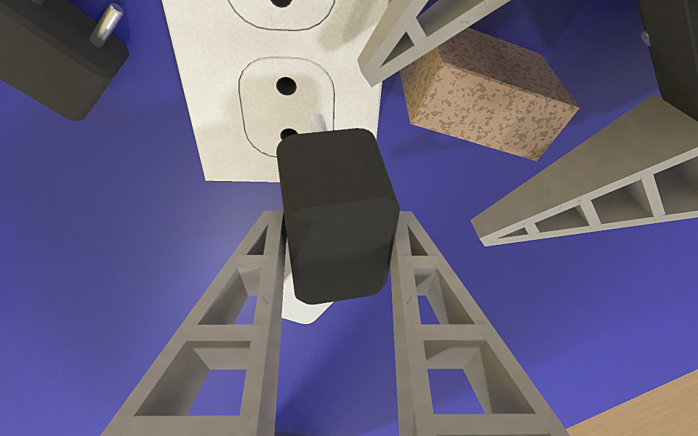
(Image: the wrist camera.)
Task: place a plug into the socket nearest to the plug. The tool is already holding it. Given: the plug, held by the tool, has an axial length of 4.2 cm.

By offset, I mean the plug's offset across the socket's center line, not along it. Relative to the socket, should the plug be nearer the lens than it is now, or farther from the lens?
Farther
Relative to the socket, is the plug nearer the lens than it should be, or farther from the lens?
Nearer
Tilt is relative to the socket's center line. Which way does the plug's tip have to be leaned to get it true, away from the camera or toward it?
Away
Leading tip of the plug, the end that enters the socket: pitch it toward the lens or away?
Away
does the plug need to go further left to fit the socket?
yes
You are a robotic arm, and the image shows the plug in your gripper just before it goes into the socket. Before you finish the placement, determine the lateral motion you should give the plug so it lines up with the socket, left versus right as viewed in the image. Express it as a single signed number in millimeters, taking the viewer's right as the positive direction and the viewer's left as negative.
-10.1 mm
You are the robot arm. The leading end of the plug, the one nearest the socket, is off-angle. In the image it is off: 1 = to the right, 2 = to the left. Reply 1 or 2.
2
